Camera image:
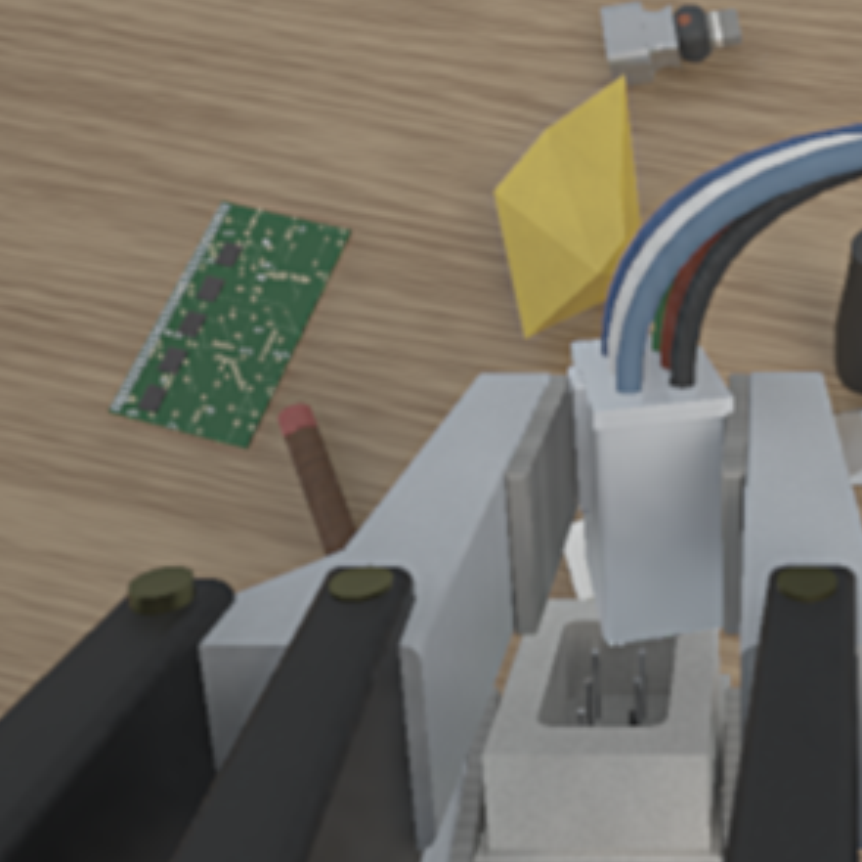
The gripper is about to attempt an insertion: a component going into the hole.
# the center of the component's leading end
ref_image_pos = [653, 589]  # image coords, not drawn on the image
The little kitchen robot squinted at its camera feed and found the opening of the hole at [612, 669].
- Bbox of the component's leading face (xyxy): [583, 539, 732, 647]

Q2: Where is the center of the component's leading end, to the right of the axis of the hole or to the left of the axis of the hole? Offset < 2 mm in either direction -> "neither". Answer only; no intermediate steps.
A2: Right

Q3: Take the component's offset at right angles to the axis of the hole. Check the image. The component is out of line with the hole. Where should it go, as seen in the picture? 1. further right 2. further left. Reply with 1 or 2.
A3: 2

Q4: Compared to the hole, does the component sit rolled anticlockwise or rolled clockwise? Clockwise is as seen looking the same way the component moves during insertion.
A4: Anticlockwise
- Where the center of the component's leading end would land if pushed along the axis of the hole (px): [656, 668]
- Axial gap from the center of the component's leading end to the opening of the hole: 10.9 mm

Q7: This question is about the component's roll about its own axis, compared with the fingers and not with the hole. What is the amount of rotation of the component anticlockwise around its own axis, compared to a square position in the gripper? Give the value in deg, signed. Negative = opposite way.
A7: +15
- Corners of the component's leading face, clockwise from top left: [583, 554], [695, 539], [732, 627], [605, 647]
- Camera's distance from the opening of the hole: 15.7 cm
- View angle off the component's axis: 59 degrees
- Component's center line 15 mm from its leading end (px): [650, 475]

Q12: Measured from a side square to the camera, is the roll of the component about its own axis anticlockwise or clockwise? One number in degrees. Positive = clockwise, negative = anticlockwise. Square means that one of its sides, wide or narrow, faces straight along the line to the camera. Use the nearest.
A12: -9
